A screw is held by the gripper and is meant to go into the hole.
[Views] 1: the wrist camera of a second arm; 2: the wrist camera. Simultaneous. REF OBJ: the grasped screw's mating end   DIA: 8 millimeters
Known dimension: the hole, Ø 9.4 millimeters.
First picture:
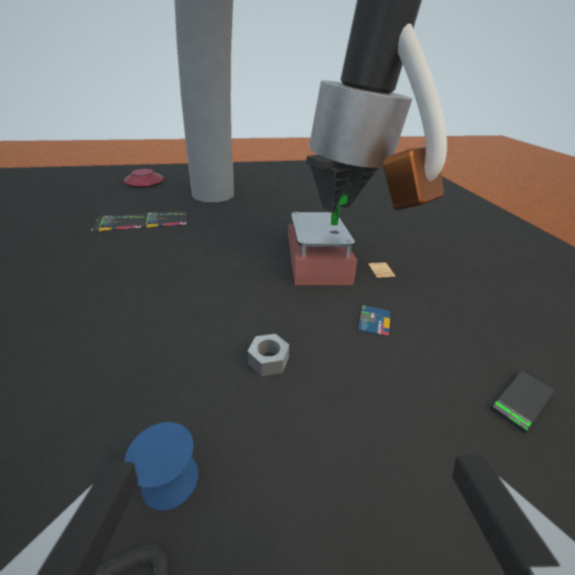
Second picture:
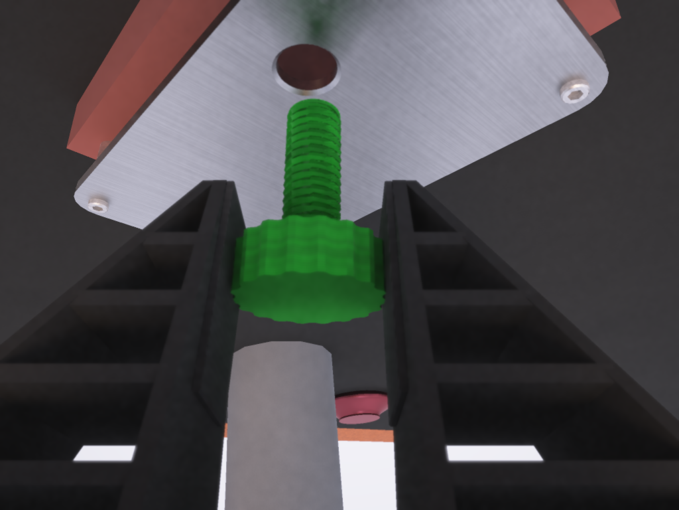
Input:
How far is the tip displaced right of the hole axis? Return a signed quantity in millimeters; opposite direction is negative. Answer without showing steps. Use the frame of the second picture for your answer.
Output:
+1
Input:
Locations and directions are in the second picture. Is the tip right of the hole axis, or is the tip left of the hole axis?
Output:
Right
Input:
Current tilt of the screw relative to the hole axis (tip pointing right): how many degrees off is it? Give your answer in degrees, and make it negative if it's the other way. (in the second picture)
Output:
0
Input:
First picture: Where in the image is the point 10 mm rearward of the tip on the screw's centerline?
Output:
[335, 214]
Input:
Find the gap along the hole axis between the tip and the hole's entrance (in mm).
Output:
8 mm
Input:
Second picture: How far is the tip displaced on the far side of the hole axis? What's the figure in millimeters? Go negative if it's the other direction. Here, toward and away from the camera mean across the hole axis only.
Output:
+1
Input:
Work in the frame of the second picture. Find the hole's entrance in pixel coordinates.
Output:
[306, 71]
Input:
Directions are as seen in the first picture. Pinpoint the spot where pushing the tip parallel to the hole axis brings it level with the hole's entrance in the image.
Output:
[333, 232]
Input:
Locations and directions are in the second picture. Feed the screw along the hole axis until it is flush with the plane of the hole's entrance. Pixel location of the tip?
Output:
[315, 74]
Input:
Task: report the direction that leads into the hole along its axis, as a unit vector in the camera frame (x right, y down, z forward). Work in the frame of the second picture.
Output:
[0.00, -0.91, 0.42]
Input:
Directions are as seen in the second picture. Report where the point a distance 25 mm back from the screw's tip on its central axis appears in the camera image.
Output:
[310, 273]
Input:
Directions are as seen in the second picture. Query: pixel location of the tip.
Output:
[314, 115]
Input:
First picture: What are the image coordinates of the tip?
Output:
[334, 224]
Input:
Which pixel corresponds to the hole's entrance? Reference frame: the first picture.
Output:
[334, 232]
